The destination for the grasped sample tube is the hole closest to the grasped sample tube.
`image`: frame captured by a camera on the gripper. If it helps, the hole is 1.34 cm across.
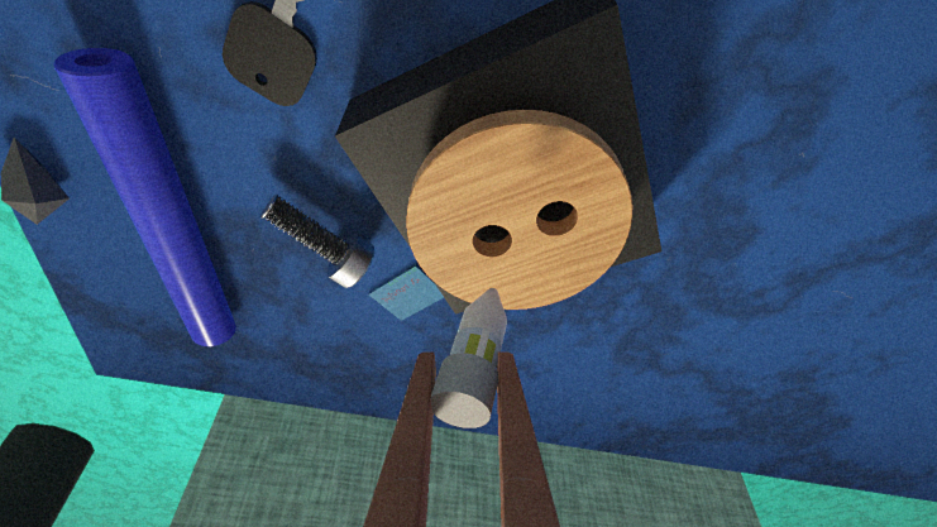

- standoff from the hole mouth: 24 mm
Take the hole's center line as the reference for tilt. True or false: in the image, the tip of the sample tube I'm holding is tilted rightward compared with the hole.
True
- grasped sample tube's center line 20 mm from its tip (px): [479, 340]
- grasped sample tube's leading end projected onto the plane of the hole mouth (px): [491, 242]
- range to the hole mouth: 16.4 cm
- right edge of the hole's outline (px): [512, 240]
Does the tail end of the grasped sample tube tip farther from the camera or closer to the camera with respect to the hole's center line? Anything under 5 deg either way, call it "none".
none
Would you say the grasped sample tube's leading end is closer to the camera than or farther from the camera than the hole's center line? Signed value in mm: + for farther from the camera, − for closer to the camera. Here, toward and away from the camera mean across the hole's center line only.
1
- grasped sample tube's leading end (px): [492, 291]
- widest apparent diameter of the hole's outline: 40 px
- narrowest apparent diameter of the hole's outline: 32 px
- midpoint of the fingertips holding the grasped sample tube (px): [466, 361]
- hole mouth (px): [492, 241]
